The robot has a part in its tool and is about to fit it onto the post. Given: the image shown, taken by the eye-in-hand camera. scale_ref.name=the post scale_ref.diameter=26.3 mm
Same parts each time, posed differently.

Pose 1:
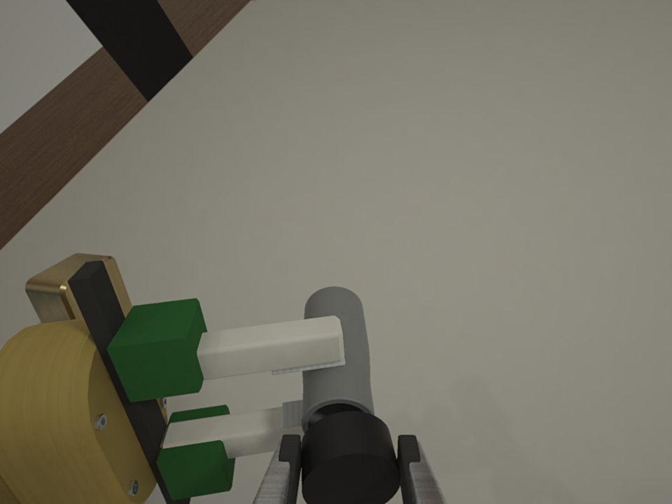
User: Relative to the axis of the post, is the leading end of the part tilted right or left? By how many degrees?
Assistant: left, 4.1°
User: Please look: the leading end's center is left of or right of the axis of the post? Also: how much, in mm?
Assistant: right, 2 mm
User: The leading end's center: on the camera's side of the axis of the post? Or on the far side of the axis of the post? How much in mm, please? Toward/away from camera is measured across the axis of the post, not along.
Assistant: far side, 3 mm
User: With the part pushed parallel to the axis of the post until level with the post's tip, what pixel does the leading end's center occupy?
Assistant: (345, 429)

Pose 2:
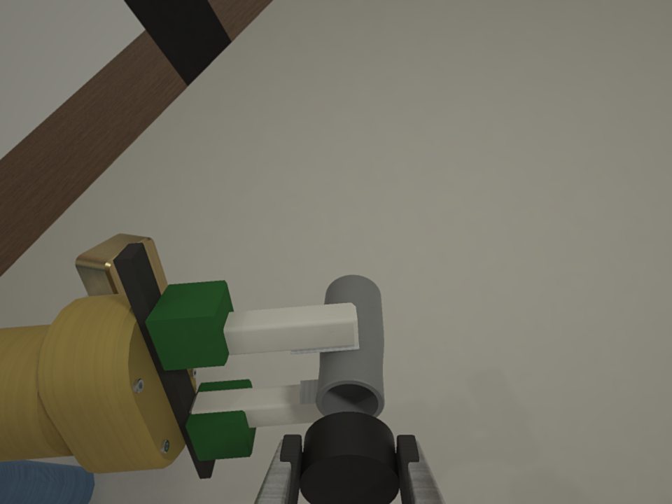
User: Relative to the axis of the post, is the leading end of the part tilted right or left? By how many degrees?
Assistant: left, 1.9°
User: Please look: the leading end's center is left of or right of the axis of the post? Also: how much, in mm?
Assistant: 0 mm
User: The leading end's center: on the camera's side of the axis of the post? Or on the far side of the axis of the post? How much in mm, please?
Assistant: 0 mm
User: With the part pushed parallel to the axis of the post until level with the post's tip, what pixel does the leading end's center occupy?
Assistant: (350, 404)

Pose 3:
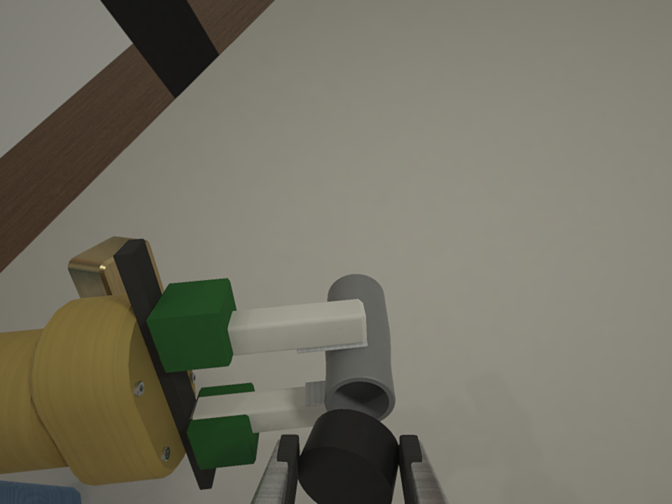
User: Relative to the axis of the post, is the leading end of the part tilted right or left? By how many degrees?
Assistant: right, 15.8°
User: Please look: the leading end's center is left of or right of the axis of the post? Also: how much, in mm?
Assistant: left, 2 mm
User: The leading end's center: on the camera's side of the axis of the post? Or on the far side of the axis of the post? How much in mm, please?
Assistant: far side, 5 mm
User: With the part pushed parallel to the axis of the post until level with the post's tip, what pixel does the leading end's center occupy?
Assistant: (354, 412)
